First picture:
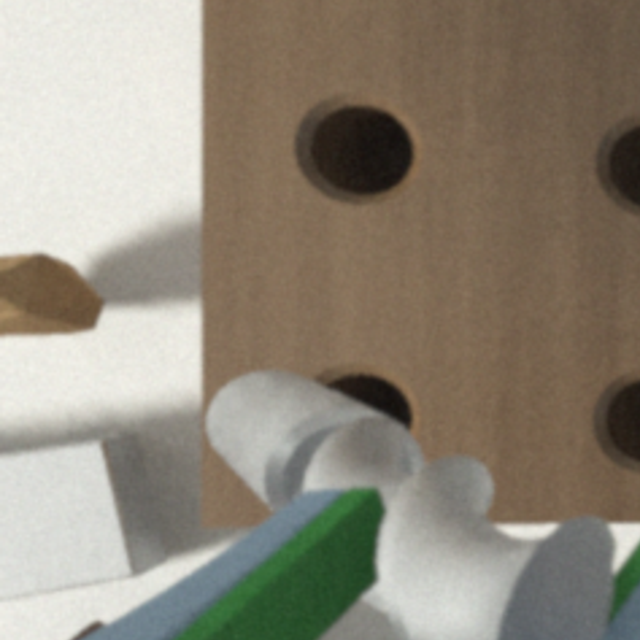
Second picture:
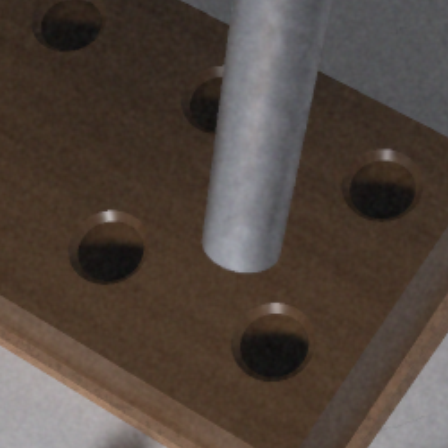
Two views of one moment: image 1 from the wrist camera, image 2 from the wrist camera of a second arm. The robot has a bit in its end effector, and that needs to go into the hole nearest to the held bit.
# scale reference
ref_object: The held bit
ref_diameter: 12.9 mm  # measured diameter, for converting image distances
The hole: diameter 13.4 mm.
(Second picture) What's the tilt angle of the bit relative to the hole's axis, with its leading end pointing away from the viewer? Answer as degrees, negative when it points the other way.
-17
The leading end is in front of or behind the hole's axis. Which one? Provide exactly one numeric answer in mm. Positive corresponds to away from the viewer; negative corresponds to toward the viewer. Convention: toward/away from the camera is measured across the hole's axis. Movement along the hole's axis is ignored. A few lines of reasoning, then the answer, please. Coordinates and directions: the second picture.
The second picture: leading end at (240, 251), hole at (273, 342)
The first picture: leading end at (270, 420), hole at (357, 418)
Let g be the gap along the axis, d the offset away from the second picture's camera, and s the offset to the right in the second picture
s ≈ -0.6 mm
In the second picture it looks 15.5 mm out along the axis: 0.42 g + 0.91 d = 15.5
In the first picture it looks 8.9 mm out along the axis: 0.33 g - 0.76 d - 0.57 s = 8.9
Solving: g = 31.6 mm, d = 2.5 mm
=> 2.5
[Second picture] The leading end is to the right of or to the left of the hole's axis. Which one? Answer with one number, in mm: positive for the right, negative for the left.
-0.6
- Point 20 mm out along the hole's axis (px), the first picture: (300, 430)
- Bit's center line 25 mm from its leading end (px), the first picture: (299, 441)
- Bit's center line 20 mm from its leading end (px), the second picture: (257, 148)
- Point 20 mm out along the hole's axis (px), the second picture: (258, 296)
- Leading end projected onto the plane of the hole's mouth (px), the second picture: (266, 331)
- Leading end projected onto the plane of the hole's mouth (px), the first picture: (366, 403)
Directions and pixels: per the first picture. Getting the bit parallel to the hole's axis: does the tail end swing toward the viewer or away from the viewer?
Away
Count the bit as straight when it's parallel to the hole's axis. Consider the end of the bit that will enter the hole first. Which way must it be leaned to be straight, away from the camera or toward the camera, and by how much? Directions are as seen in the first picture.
Toward the camera, 26°
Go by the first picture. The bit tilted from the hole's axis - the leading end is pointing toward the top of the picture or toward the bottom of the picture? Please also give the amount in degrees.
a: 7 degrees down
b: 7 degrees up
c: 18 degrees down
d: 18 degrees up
b
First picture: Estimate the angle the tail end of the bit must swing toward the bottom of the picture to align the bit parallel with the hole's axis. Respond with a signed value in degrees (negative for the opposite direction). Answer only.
-7
